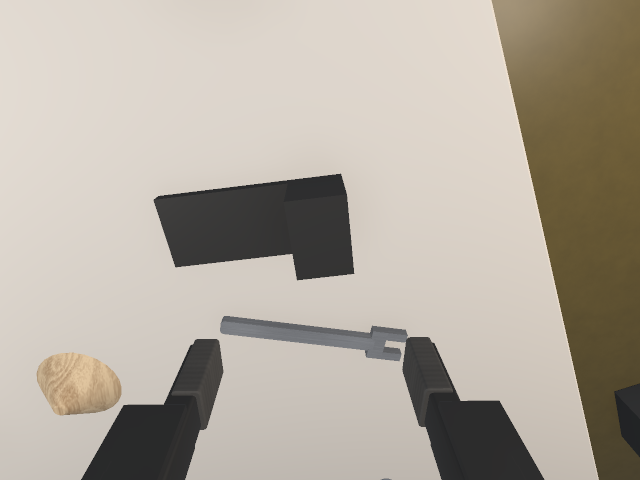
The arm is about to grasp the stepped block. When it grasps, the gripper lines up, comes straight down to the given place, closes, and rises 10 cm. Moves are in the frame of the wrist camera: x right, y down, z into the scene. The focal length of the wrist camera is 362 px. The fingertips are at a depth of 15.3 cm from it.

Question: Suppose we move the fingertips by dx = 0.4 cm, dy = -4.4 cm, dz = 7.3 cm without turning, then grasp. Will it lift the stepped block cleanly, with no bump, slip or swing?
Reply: No

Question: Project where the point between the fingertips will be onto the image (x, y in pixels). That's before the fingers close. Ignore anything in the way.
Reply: [322, 247]

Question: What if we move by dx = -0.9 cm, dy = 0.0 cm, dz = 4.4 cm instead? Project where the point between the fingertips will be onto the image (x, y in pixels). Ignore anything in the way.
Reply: [298, 329]

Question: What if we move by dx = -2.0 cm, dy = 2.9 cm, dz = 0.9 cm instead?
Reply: [268, 414]
